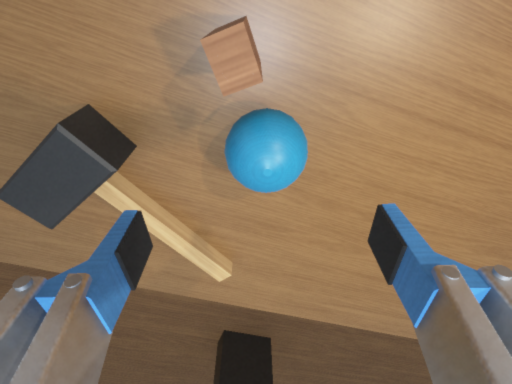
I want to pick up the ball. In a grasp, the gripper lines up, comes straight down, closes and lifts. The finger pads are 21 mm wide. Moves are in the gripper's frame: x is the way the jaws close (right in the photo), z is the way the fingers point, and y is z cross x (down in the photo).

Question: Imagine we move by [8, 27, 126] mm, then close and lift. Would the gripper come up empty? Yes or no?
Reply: No
